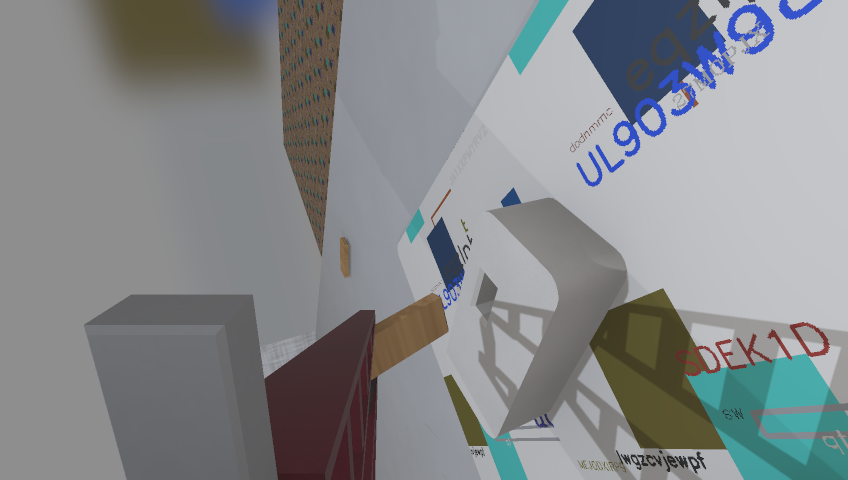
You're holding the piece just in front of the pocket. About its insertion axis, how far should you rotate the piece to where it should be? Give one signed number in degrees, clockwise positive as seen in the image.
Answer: +22°
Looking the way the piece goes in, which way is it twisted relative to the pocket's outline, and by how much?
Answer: Counterclockwise, 22°
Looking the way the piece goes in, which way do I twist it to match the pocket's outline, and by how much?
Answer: Clockwise, 22°
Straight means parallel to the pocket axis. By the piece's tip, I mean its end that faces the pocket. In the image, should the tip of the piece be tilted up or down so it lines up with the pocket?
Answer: down
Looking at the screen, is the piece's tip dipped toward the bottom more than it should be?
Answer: No
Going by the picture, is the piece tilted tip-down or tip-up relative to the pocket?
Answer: tip-up
